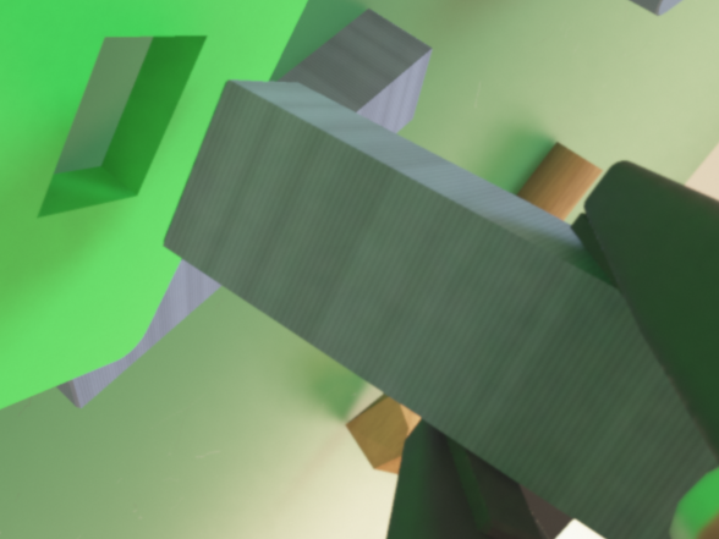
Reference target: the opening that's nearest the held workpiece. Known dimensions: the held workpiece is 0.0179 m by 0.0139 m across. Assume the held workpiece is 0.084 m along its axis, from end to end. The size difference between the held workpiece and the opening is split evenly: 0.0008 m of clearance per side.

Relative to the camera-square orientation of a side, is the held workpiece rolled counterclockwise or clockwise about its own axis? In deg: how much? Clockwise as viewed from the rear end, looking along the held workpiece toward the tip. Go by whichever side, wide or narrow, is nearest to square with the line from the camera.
counterclockwise, 17°
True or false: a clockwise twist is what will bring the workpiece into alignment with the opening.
False
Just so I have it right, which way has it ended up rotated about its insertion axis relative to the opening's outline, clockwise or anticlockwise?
Clockwise
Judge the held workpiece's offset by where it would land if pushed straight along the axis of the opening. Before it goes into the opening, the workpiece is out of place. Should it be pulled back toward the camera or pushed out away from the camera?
Pulled back
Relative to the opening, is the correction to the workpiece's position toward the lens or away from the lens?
Toward the lens
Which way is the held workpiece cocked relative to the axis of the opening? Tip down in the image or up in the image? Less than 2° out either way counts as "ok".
down
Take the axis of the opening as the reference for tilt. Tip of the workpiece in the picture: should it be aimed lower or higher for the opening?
higher
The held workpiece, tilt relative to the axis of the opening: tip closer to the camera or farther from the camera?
farther
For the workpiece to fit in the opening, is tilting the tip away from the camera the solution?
No
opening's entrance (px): [122, 125]
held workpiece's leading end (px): [228, 160]
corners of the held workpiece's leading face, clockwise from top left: [225, 82], [290, 85], [230, 226], [163, 238]
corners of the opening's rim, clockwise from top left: [104, 36], [207, 35], [137, 196], [36, 218]
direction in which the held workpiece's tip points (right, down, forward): [-0.74, -0.52, 0.43]
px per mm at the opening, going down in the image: 10.2
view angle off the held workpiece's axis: 63°
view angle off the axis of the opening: 59°
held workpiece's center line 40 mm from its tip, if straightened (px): [560, 414]
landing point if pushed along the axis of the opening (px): [175, 120]
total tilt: 6°
